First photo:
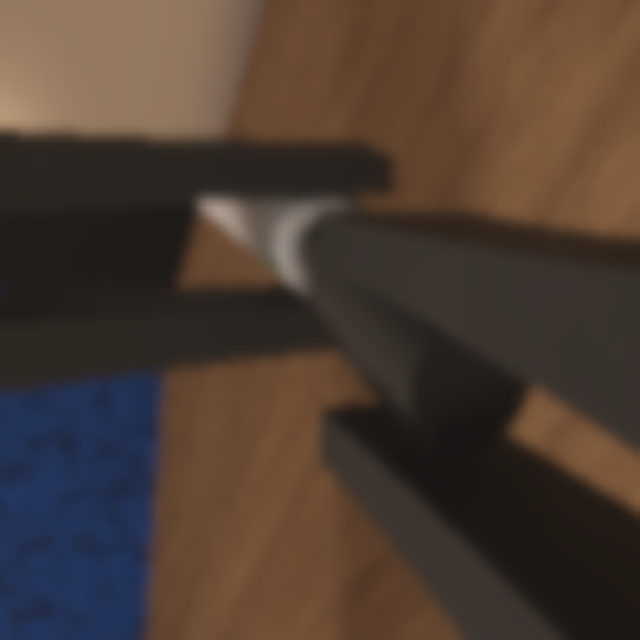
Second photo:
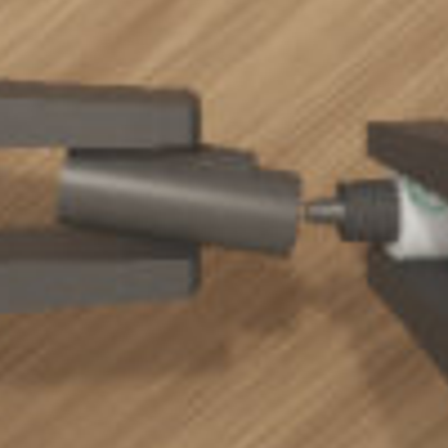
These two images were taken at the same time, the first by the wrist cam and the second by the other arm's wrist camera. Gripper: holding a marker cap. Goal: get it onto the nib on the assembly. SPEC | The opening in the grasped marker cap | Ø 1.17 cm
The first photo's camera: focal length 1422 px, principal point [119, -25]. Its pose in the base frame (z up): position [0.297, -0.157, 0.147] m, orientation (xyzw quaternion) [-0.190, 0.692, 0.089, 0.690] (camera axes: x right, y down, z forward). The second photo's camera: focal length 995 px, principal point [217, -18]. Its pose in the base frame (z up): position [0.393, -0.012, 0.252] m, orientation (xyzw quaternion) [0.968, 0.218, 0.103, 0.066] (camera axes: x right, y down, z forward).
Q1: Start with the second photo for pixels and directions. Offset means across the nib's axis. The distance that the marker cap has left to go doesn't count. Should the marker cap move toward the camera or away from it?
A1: away
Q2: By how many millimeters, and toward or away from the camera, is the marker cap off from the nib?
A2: 1.5 mm toward the camera.
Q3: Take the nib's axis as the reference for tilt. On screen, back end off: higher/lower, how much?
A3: Higher, 9°
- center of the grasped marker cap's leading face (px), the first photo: [353, 269]
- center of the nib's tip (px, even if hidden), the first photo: [360, 268]
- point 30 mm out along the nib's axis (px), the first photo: [433, 318]
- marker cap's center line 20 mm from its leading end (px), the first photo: [409, 326]
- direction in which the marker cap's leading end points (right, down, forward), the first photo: [-0.17, -0.13, 0.98]
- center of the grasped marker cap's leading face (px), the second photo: [293, 215]
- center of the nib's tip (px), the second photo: [305, 211]
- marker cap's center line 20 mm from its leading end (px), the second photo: [171, 196]
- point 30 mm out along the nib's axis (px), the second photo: [121, 213]
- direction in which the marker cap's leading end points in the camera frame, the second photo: [0.99, 0.16, 0.04]
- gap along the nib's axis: 2.2 mm
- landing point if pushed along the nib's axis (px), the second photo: [307, 215]
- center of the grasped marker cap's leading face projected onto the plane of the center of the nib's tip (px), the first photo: [349, 266]
